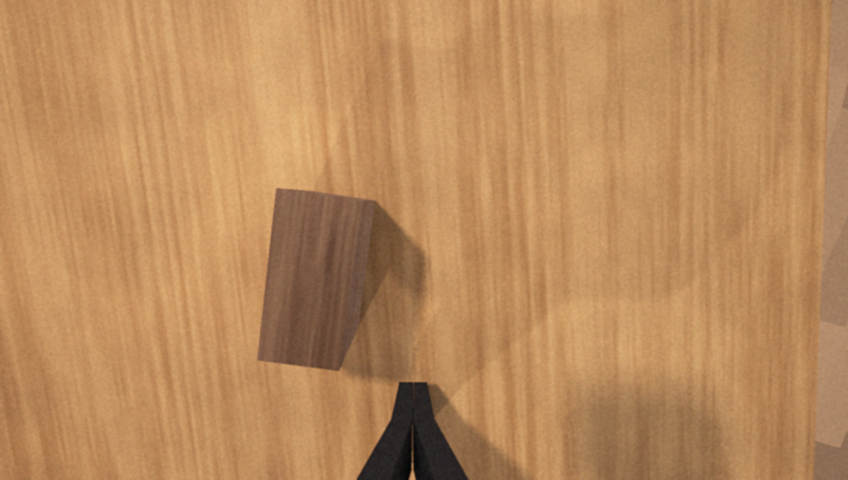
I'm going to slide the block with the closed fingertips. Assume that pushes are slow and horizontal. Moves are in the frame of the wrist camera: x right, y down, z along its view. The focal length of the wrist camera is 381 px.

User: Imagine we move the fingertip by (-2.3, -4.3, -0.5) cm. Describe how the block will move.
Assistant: It slides, and turns clockwise by about 10° (seen from above).

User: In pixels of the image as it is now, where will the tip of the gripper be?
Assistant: (350, 295)
